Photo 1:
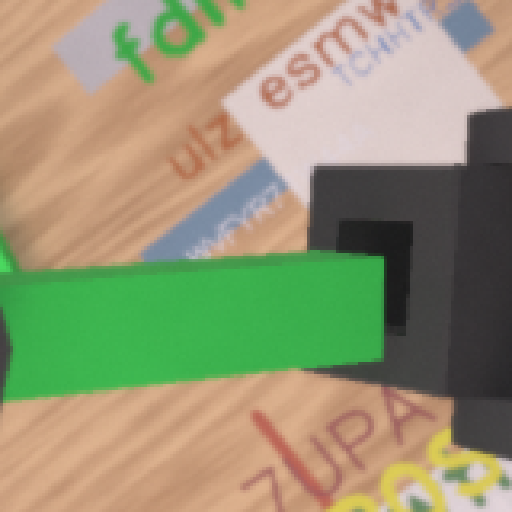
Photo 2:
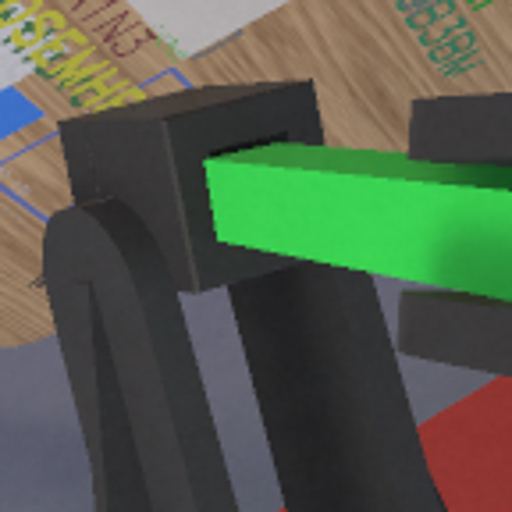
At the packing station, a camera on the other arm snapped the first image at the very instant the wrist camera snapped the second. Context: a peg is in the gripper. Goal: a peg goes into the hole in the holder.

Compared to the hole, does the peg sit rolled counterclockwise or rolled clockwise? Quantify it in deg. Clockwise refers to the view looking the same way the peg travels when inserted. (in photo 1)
clockwise, 1°
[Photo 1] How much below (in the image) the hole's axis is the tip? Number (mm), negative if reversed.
2
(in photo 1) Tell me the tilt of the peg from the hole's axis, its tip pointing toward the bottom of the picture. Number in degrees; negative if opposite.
-5
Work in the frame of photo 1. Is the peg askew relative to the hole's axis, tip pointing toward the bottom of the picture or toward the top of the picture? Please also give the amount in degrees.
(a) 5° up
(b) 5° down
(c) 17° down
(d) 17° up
a
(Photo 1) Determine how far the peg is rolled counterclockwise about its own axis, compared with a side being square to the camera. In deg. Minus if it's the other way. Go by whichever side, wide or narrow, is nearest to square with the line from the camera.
-9
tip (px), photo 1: (353, 302)
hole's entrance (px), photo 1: (370, 274)
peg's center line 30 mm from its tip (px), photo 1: (32, 332)
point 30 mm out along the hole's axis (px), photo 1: (49, 263)
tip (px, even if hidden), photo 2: (245, 191)
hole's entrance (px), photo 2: (257, 185)
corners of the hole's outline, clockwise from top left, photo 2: (209, 152), (286, 131), (303, 218), (227, 239)
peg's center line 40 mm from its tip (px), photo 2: (491, 225)
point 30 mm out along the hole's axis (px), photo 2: (454, 193)
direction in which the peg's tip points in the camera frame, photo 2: [-0.23, -0.07, 0.97]
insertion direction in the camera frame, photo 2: [-0.31, -0.03, 0.95]
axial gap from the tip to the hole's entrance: 2 mm
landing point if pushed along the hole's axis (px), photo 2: (237, 190)
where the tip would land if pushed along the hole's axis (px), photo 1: (369, 303)
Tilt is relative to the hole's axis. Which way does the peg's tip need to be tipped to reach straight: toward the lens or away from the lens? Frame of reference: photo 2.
Toward the lens, by 5°.
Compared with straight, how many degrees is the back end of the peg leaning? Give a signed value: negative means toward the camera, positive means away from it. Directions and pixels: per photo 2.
-5°
